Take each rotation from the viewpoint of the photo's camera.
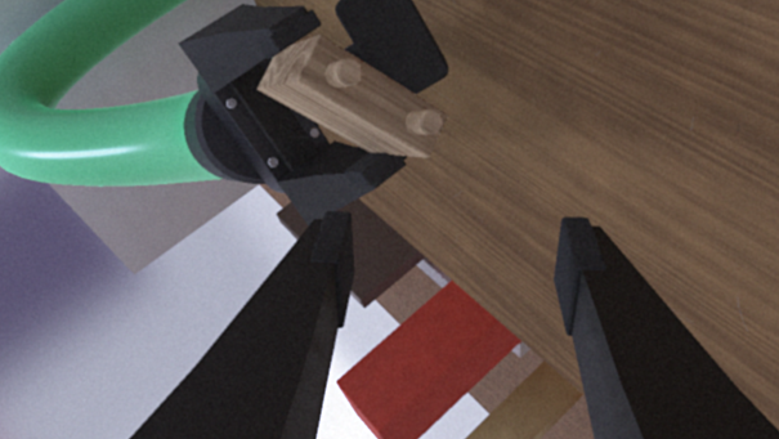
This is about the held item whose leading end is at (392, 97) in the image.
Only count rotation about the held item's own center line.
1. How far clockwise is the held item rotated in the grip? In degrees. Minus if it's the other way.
-28.1
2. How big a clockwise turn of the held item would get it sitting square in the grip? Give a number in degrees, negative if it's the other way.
28.1
